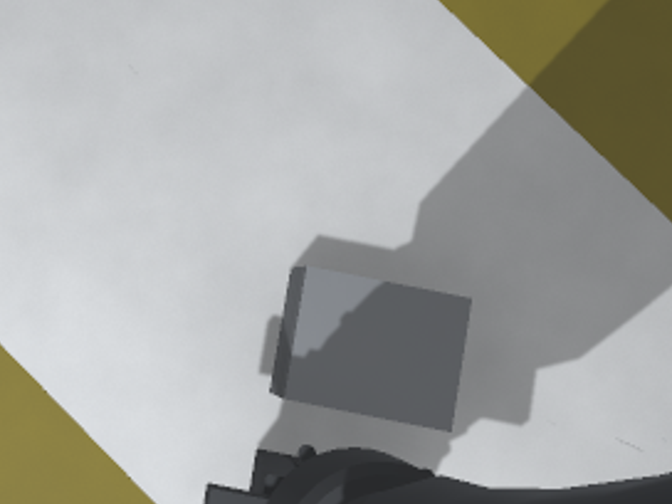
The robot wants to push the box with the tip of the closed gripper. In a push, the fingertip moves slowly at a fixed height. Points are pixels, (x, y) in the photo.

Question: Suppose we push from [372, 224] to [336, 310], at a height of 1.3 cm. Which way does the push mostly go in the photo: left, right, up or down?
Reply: down

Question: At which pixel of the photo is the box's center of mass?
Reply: [367, 346]

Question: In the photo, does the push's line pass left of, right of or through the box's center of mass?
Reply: Left of it

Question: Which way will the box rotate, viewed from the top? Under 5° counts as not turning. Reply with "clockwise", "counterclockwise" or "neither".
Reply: counterclockwise
